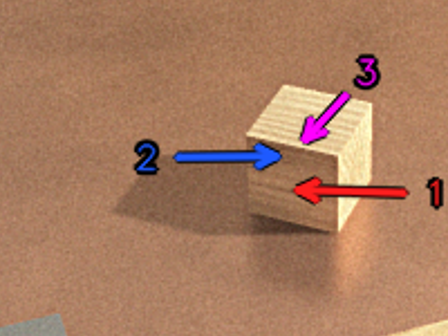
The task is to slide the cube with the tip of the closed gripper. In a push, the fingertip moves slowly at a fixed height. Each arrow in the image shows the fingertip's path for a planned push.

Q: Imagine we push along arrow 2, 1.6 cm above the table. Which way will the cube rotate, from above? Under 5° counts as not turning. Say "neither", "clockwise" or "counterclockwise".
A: neither
